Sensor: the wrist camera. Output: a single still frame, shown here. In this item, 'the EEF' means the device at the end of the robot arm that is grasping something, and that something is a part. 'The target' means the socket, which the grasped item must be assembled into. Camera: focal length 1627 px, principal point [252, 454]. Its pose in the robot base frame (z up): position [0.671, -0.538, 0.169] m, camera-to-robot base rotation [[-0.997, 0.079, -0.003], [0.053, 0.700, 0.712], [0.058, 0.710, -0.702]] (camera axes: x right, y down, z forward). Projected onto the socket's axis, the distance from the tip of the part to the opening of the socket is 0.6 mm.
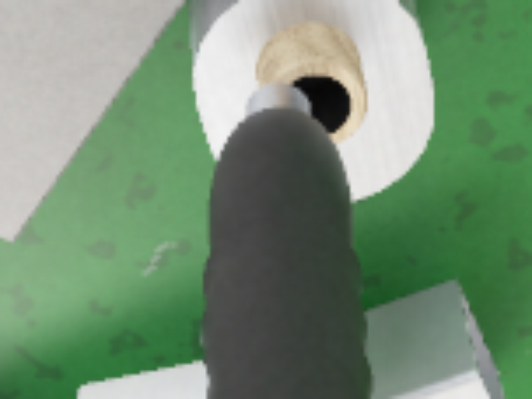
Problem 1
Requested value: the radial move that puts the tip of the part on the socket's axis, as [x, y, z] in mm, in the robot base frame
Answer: [-3.9, 0.2, 0.0]
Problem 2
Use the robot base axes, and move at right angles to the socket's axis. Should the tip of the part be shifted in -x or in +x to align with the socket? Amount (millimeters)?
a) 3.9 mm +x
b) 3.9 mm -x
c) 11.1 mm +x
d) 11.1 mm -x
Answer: b
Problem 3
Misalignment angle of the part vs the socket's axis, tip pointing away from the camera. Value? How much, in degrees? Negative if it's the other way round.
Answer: 8
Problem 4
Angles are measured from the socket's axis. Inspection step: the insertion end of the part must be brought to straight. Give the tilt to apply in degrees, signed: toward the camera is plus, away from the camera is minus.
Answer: 8°
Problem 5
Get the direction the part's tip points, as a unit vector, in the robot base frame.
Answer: [-0.05, 0.13, -0.99]
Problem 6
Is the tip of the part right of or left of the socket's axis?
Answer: left
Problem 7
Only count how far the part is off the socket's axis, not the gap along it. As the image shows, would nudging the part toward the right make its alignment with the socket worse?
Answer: No
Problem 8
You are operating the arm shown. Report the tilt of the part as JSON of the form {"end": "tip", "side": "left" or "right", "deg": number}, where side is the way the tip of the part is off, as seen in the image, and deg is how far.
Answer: {"end": "tip", "side": "right", "deg": 2}
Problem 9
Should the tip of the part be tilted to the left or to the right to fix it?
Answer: The tip should be tilted to the left.
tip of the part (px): [277, 112]
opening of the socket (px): [314, 107]
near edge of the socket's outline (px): [310, 75]
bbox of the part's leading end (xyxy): [244, 81, 310, 142]
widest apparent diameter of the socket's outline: 76 px
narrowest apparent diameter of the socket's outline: 64 px
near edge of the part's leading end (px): [273, 81]
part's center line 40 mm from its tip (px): [283, 320]
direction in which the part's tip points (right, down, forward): [0.00, -0.62, 0.79]
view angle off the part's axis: 26°
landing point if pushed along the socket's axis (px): [277, 108]
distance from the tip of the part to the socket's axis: 3.9 mm
